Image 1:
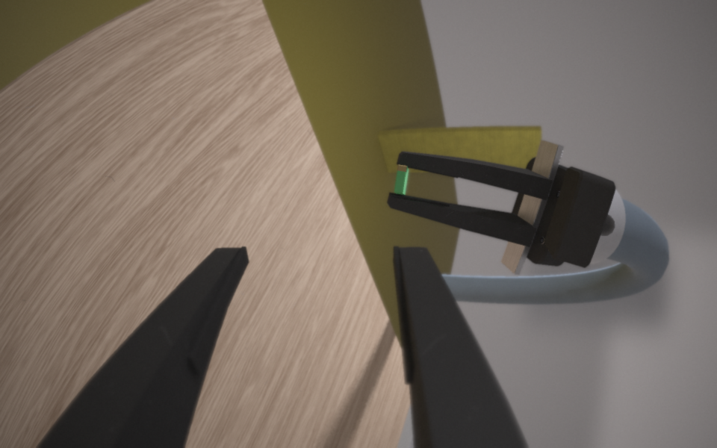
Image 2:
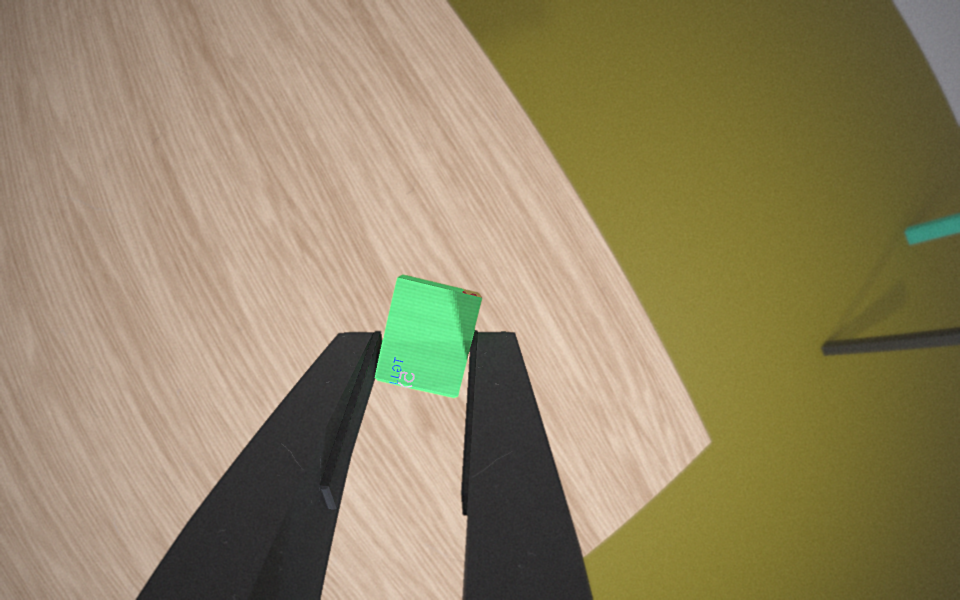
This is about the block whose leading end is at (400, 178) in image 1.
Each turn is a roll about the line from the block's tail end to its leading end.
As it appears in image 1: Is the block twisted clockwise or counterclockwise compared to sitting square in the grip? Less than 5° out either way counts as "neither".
counterclockwise
